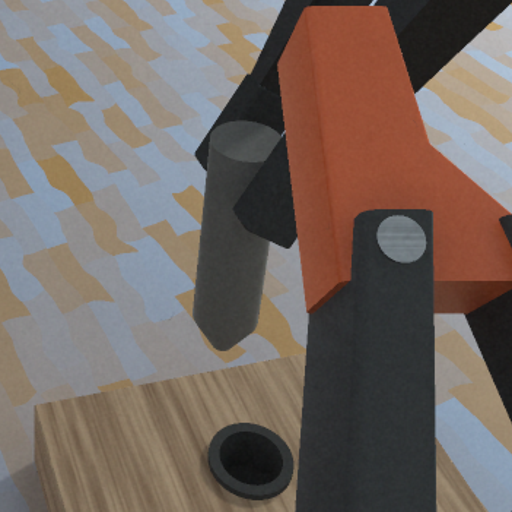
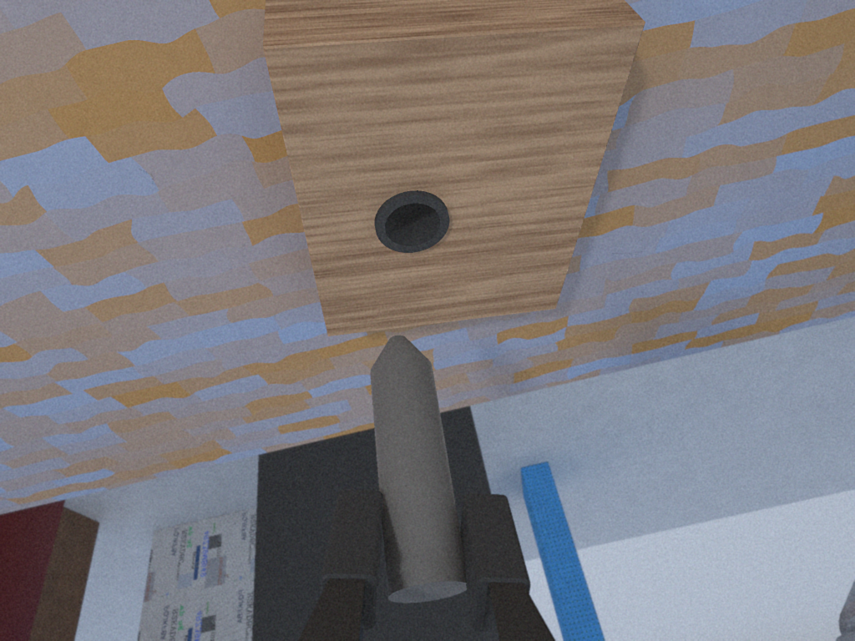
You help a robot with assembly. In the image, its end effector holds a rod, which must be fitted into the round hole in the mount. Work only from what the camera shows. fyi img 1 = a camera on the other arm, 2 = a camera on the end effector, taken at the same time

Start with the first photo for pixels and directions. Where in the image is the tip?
(221, 343)
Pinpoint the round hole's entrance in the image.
(250, 457)
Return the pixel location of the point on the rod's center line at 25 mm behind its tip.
(229, 278)
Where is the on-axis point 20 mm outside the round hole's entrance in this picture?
(258, 414)
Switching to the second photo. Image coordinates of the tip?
(397, 341)
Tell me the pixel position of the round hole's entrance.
(412, 225)
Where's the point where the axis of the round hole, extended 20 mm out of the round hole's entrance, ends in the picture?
(421, 267)
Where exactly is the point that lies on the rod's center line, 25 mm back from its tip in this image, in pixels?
(406, 412)
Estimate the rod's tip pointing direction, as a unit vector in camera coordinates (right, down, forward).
[-0.13, -0.78, 0.62]
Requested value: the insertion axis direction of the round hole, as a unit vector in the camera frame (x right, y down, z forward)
[-0.16, -0.77, 0.61]
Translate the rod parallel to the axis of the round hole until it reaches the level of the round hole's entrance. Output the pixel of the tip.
(383, 249)
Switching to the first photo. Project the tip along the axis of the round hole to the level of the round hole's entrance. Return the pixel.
(208, 434)
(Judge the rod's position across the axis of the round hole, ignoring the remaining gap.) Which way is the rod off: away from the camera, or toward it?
away
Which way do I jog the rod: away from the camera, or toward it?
toward
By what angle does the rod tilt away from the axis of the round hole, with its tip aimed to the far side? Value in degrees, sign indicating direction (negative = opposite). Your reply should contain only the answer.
-1
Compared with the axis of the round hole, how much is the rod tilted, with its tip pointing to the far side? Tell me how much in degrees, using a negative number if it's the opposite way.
-1
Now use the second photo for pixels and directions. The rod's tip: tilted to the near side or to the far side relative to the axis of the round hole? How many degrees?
0°
